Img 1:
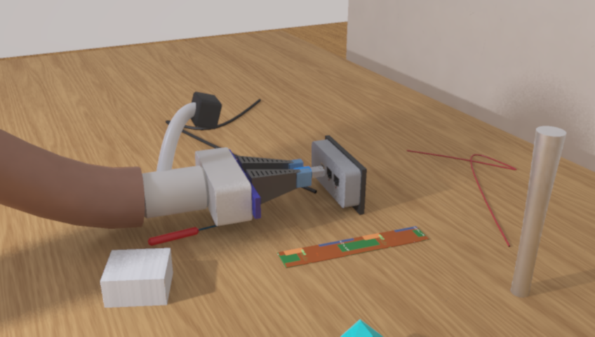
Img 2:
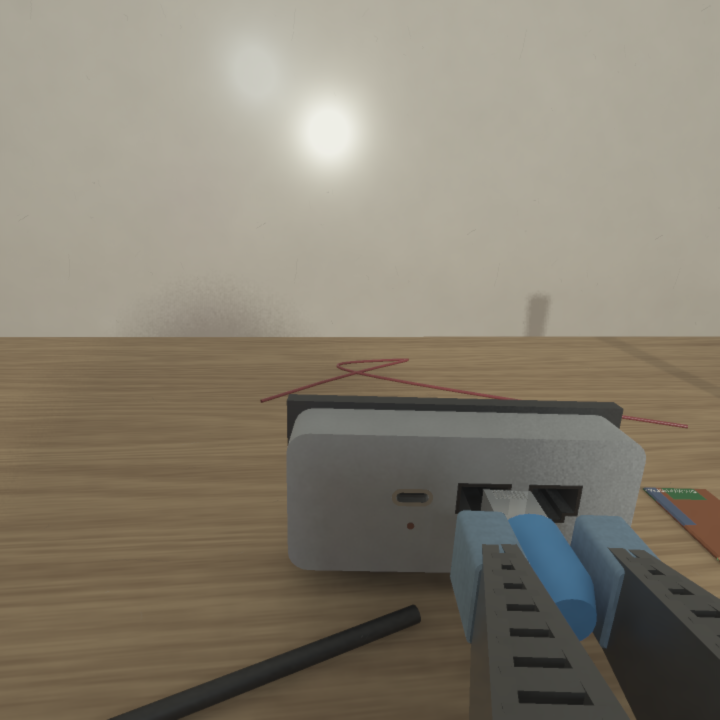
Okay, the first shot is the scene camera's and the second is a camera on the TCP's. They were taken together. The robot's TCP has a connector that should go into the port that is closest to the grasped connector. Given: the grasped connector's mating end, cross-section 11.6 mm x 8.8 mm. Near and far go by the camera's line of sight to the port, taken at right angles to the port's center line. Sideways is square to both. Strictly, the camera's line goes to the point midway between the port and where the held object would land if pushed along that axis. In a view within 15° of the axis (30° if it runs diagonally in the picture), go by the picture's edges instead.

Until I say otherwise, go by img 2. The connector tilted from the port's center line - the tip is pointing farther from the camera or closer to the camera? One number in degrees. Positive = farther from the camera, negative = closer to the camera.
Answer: 0
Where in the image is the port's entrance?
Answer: (483, 499)
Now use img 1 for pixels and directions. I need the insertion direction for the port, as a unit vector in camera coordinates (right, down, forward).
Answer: [0.94, -0.14, 0.31]
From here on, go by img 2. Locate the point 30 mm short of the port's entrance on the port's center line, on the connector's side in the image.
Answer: (521, 581)
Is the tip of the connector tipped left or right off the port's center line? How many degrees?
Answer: 0 degrees
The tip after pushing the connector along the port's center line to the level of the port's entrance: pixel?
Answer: (495, 483)
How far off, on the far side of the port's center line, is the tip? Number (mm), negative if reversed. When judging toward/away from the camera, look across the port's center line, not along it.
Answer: -2.9
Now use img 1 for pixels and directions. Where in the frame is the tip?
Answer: (323, 170)
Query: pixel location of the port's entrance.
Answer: (329, 172)
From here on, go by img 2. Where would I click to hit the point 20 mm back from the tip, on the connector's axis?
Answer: (534, 556)
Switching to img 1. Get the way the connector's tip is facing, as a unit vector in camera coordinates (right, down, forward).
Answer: [0.94, -0.14, 0.31]
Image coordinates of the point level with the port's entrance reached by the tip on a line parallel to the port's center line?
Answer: (330, 169)
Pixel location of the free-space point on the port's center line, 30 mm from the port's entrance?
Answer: (303, 176)
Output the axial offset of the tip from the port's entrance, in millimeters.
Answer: 8.4
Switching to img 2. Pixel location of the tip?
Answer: (505, 501)
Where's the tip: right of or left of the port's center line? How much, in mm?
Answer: 4.7 mm right
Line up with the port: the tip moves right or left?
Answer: left
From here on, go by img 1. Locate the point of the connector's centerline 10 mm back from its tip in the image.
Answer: (314, 172)
